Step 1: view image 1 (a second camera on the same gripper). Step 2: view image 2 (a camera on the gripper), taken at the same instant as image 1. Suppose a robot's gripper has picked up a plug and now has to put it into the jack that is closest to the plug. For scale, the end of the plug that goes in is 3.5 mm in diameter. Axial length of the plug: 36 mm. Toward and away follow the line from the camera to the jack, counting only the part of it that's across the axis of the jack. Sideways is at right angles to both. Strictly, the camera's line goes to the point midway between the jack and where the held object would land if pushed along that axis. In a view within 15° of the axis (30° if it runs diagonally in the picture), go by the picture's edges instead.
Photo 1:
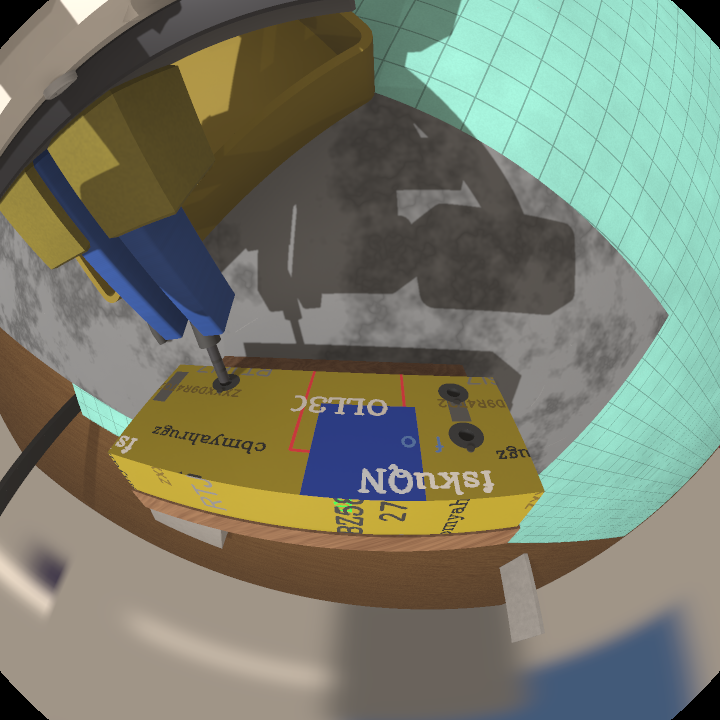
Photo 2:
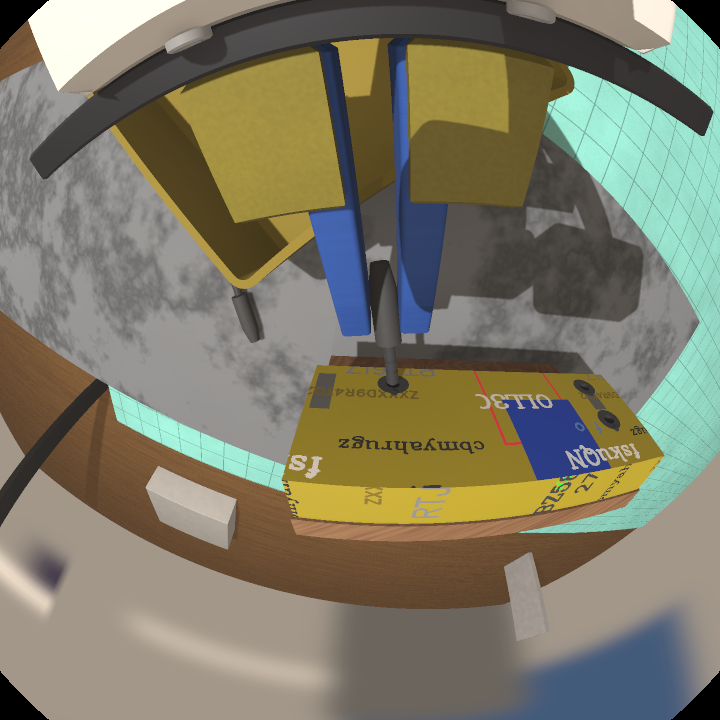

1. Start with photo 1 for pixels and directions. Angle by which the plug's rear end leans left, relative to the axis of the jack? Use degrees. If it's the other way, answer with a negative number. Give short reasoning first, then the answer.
Leading end at [225, 381]
10 mm back along its center line: [214, 354]
If it were straight, that would be at [218, 354]
The difference has a component of 3.6 px left
At about 3.15 px/mm, that's 3.6 / 3.15 = 1.1 mm
Its rear end leans asin(1.1 / 10) = 6° that way, so its leading end points right
=> 6

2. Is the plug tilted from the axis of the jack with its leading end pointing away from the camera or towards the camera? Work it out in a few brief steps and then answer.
If it were straight, the plug would be seen about 58° from end-on
It's seen about 64° from end-on
Its rear end leans 64 - 58 = 6° away from the camera, so its leading end points towards the camera
=> towards

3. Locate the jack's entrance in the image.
[226, 382]

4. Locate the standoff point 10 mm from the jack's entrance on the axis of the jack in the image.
[218, 355]

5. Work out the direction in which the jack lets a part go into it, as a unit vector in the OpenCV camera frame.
[-0.01, 0.85, 0.52]

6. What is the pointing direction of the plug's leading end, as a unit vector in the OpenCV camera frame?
[0.14, 0.86, 0.49]

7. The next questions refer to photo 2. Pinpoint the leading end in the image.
[393, 383]

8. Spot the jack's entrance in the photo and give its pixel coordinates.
[393, 383]

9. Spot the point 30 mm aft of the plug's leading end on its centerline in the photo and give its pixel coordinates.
[382, 285]

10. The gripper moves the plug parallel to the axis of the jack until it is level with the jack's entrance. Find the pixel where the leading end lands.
[392, 383]

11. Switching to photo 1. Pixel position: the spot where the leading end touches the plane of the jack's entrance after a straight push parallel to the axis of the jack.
[225, 382]
